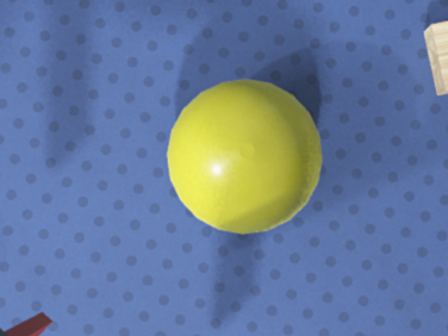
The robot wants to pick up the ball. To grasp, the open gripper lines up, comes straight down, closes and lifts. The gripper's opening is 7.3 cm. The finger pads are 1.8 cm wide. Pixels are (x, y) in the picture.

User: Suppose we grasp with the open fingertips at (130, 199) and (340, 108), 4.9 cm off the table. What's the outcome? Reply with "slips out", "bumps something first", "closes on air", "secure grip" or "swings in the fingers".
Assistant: slips out
